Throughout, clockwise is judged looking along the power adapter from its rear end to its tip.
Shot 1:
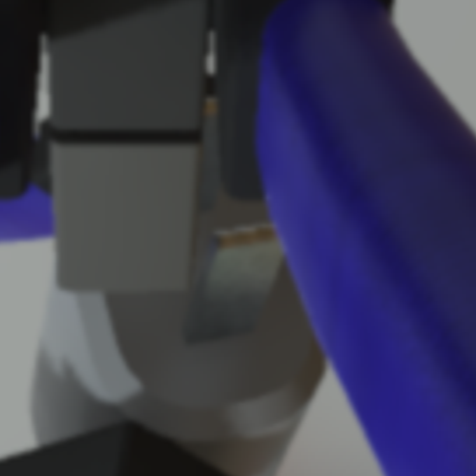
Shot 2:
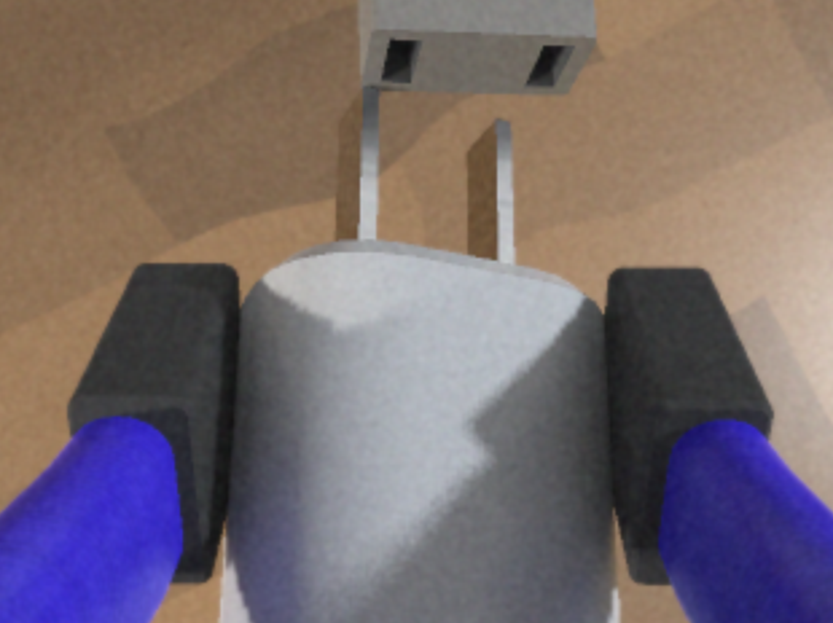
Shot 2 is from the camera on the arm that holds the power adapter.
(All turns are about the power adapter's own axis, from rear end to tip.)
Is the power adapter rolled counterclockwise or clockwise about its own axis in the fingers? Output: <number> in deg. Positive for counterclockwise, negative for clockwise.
-23
